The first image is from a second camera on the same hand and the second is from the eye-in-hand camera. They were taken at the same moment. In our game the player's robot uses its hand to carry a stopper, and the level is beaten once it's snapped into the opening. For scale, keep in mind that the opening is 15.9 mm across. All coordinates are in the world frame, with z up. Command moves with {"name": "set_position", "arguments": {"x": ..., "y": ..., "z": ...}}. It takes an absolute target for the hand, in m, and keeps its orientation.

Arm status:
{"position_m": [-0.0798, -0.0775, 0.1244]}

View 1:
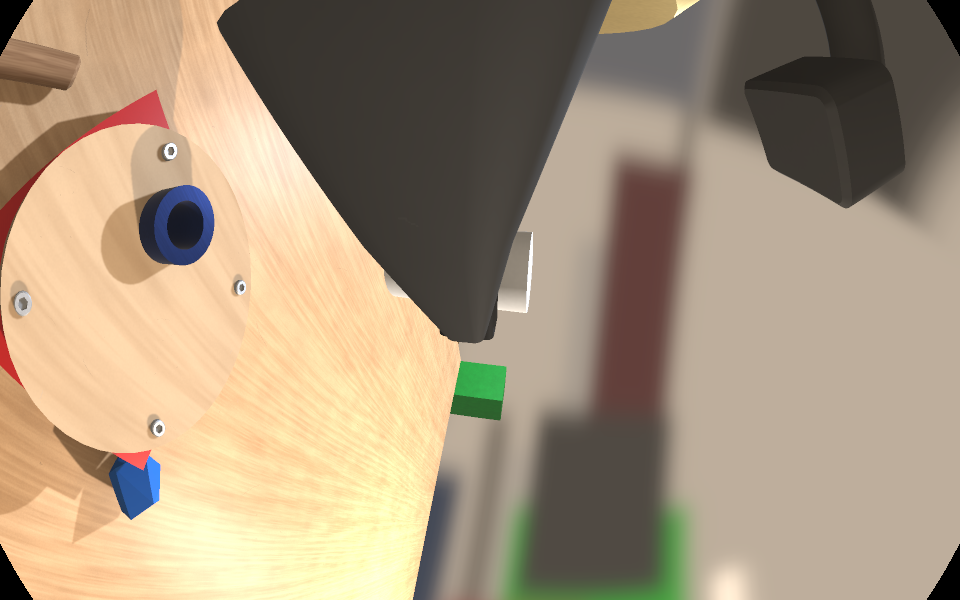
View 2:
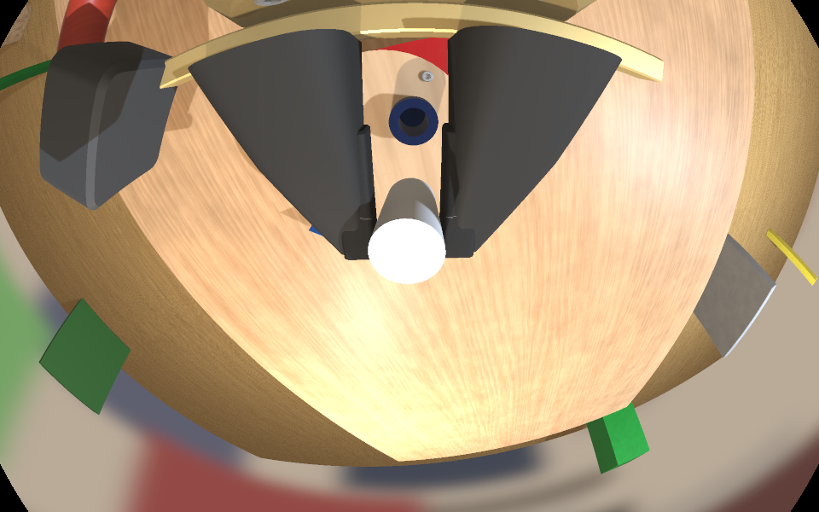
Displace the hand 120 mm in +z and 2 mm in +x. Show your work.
Now at [-0.0798, -0.0775, 0.1244]
Move by [0.0020, 0.0000, 0.1200]
x: -0.0798 + 0.0020 = -0.0778
y: -0.0775 + 0.0000 = -0.0775
z: 0.1244 + 0.1200 = 0.2444
Answer: {"name": "set_position", "arguments": {"x": -0.0778, "y": -0.0775, "z": 0.2444}}
